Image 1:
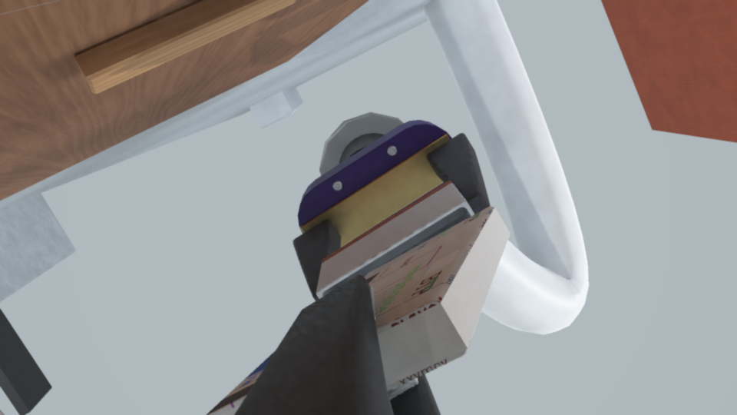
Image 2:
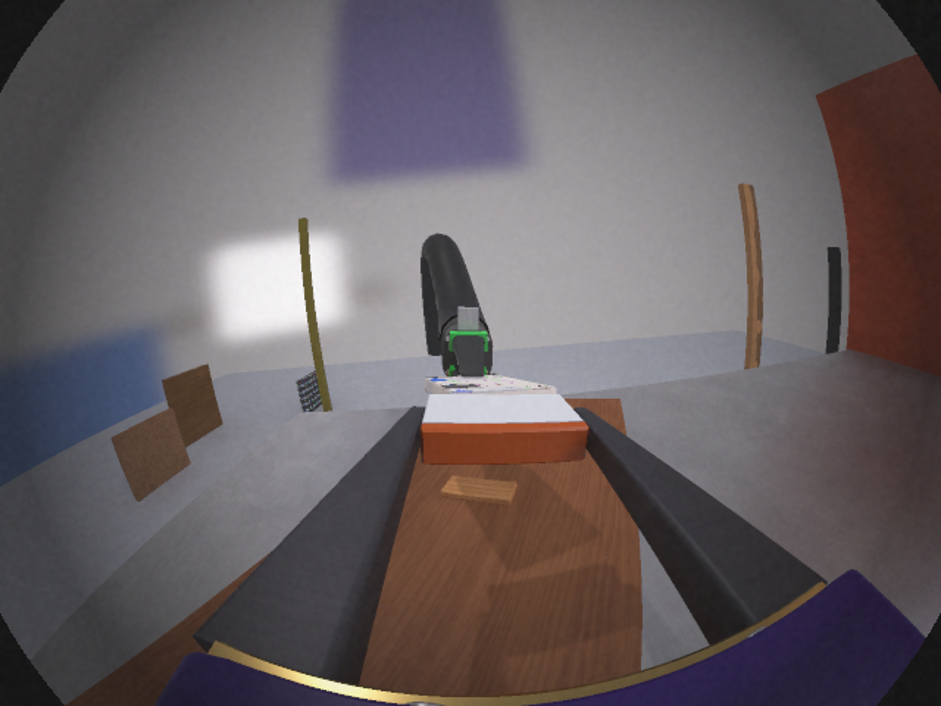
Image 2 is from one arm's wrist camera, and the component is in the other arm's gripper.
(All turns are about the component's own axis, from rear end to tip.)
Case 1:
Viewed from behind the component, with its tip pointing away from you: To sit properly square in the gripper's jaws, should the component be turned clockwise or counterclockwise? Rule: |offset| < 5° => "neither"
neither
